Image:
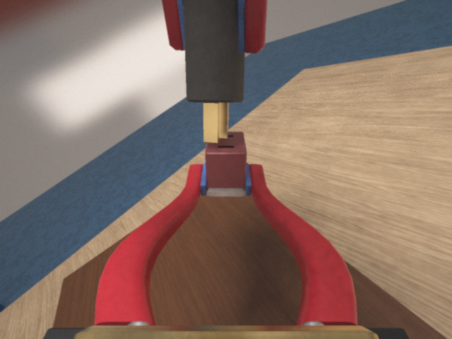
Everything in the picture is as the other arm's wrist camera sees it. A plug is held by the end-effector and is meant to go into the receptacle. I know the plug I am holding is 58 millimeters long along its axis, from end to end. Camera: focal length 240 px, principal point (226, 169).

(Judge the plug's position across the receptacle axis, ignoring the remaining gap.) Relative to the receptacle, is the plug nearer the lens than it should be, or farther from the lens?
Nearer

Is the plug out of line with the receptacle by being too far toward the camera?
Yes

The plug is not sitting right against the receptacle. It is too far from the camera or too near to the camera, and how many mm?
Too near to the camera, by 3.4 mm.

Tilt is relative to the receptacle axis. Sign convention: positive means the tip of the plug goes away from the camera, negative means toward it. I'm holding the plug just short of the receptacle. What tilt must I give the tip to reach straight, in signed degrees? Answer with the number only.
13

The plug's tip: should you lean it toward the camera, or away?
away

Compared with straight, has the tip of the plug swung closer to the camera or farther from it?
closer

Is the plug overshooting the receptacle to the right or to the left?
left
